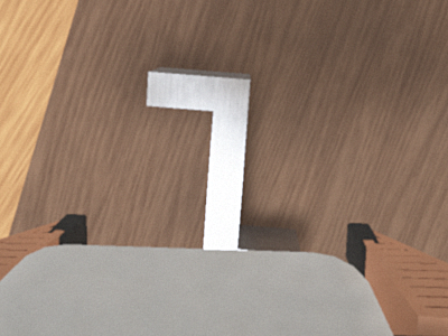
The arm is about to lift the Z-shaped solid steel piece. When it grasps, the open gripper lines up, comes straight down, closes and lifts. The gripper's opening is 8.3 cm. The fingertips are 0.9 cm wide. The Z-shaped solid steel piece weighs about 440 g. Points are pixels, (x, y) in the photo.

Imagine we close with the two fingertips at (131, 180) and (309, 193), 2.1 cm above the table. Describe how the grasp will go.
It's held firmly, and lifts cleanly.
